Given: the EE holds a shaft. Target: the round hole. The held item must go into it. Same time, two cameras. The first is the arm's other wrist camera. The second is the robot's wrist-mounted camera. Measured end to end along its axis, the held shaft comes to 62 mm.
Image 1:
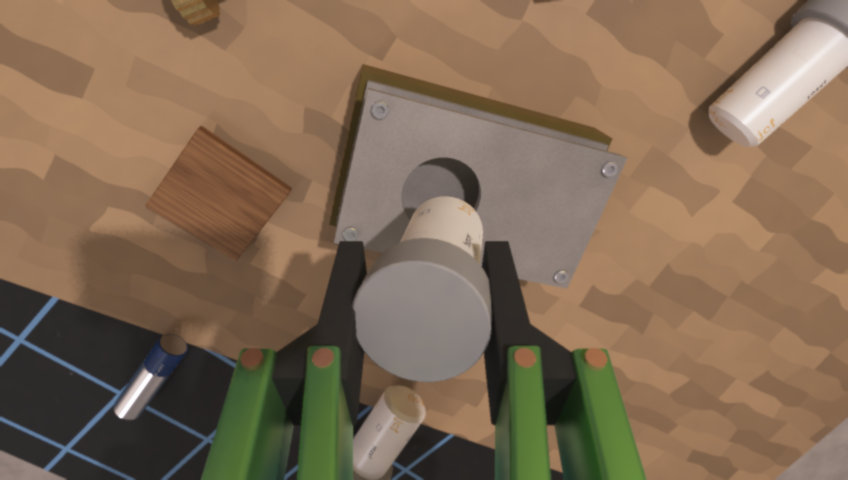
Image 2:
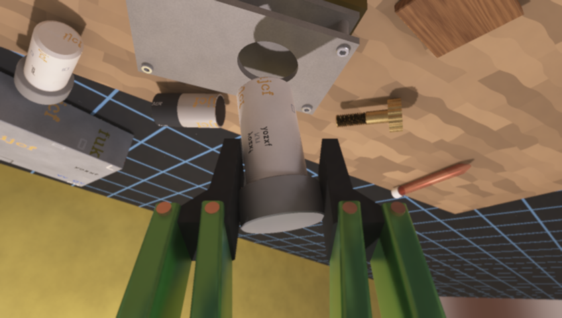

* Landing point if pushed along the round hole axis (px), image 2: (269, 58)
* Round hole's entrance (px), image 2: (267, 65)

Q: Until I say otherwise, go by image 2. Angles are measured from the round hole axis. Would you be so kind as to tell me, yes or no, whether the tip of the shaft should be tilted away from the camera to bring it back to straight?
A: Yes

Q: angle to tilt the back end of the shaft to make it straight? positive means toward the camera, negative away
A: +2°
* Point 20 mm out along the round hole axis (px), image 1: (449, 217)
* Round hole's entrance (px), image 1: (441, 196)

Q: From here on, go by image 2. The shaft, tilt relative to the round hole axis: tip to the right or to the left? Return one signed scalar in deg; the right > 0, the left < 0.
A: -15

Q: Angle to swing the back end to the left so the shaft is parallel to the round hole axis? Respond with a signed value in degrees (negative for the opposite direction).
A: +15
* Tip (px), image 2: (263, 91)

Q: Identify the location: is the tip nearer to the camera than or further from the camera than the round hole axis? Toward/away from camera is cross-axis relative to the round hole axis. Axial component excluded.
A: Nearer

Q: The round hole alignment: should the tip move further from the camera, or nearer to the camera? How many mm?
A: 5 mm further
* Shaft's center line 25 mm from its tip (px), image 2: (271, 139)
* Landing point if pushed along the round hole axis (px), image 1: (439, 207)
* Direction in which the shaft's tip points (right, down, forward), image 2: [-0.14, -0.91, 0.38]
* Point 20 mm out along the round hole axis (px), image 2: (262, 97)
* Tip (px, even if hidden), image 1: (446, 229)
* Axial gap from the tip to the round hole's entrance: 20 mm
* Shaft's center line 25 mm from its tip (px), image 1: (438, 259)
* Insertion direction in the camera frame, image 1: [-0.10, -0.45, 0.89]
